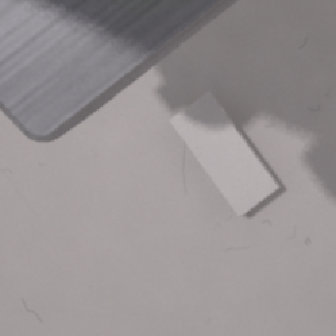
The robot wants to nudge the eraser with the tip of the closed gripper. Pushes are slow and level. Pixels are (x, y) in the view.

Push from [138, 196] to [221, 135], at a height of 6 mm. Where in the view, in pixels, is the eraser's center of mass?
[225, 154]

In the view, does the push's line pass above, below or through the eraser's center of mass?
Above it

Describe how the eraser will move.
It slides, and turns clockwise by about 30° (seen from above).
